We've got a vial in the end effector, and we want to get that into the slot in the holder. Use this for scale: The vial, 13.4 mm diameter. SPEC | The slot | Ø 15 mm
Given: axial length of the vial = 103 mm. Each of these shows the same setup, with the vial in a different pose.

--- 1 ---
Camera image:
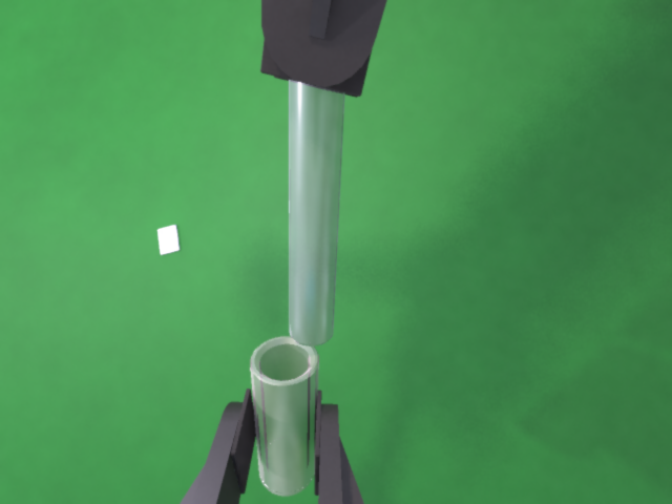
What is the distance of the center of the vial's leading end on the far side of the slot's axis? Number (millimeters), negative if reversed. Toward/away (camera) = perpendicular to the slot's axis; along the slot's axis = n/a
5.6

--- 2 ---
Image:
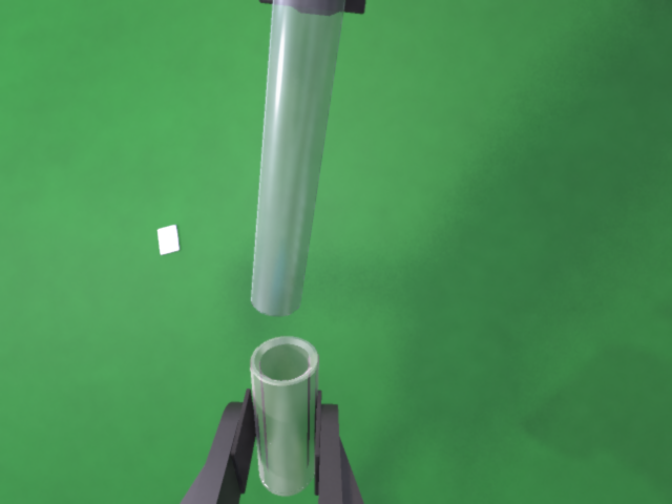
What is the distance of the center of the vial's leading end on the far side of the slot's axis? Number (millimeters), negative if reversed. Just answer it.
1.0

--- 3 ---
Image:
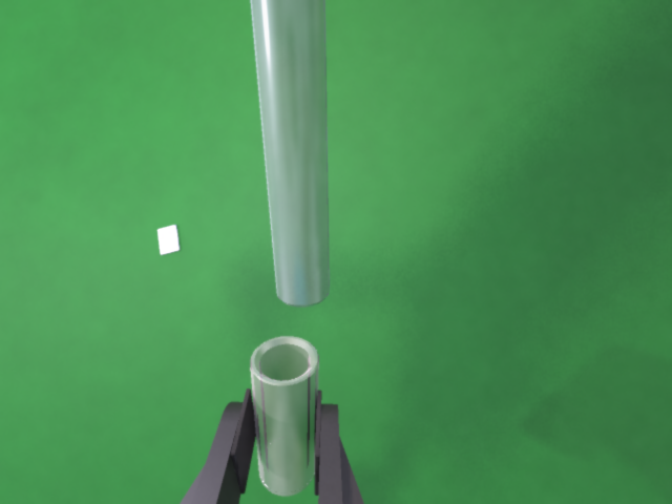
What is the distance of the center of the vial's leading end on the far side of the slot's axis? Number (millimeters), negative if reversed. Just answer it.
-3.7

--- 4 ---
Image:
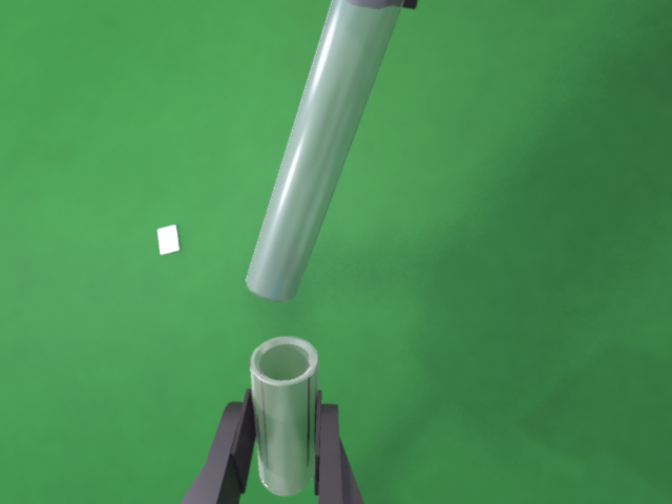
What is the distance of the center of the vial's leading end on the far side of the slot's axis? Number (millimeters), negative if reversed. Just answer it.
-1.5

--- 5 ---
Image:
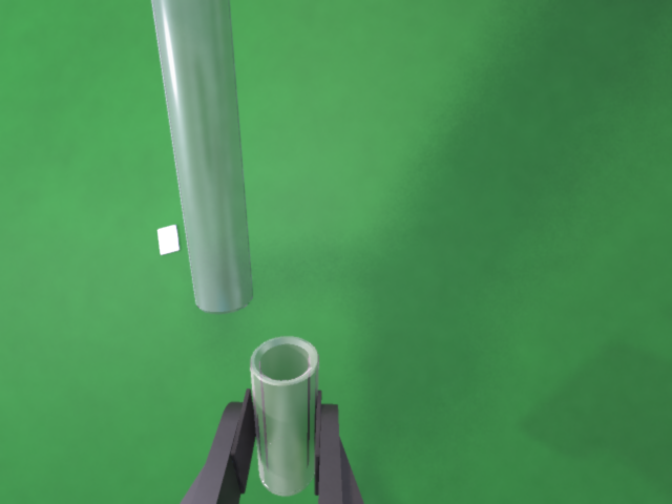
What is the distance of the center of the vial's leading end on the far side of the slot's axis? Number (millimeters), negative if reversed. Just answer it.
-3.5

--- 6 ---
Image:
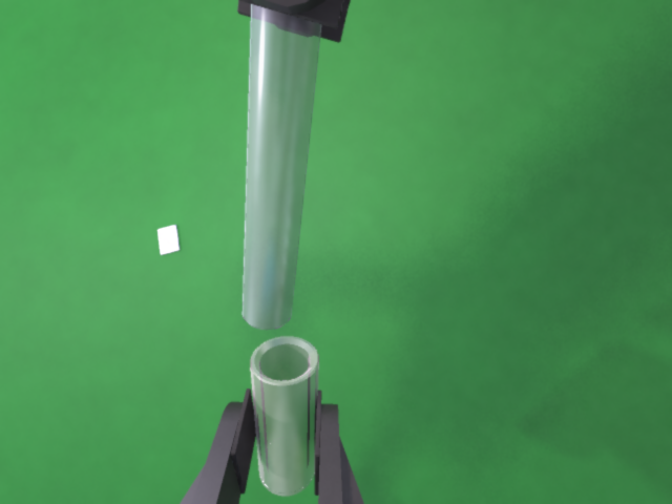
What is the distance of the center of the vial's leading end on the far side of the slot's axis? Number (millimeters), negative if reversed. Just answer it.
1.1
